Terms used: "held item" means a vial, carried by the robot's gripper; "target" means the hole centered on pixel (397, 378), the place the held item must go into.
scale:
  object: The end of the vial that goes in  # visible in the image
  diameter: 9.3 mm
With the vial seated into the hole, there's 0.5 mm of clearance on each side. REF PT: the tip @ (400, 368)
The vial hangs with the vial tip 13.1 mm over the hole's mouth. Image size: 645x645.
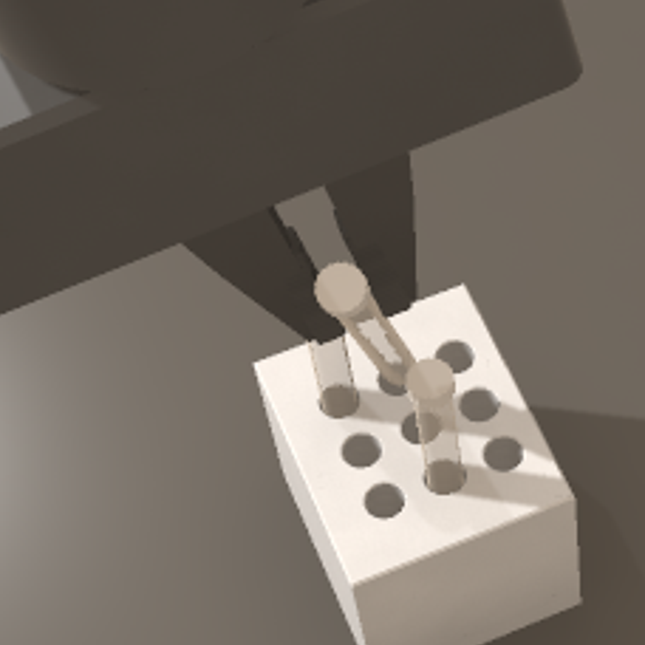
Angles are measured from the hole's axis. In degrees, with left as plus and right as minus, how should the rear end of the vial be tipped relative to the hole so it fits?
-7°
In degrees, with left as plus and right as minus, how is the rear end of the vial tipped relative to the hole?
+7°
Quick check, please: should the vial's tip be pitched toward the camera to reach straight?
Yes
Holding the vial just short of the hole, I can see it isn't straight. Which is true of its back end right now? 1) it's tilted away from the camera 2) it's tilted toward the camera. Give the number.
2
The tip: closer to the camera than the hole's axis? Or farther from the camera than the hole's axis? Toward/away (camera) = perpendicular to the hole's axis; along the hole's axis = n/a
closer
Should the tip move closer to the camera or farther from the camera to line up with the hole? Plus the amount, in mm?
5.7 mm farther
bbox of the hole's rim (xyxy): [378, 362, 417, 394]
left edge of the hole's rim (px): (378, 381)
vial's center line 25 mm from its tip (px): (384, 347)
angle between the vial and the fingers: 19 degrees
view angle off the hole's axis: 33 degrees
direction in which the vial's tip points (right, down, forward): [0.07, 0.21, 0.98]
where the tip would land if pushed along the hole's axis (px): (404, 395)
